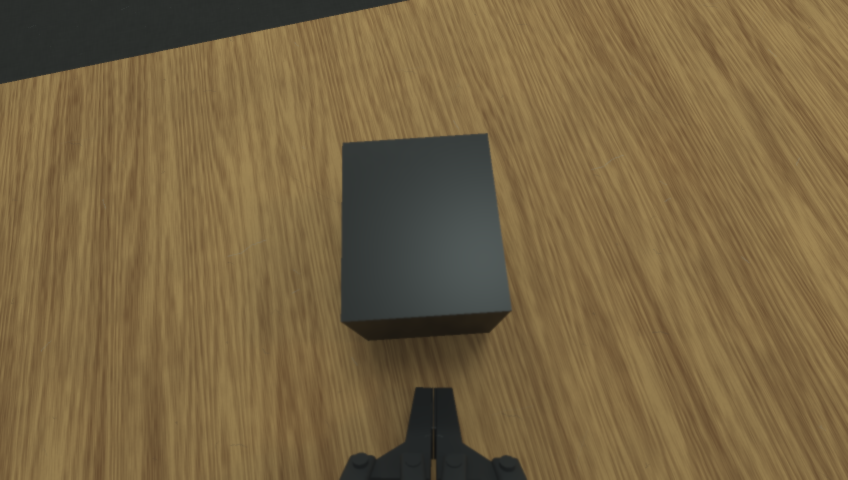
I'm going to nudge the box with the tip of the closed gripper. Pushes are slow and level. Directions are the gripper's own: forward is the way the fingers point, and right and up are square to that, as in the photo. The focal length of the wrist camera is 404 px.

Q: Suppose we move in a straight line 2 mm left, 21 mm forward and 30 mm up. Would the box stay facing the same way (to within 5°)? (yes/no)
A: yes
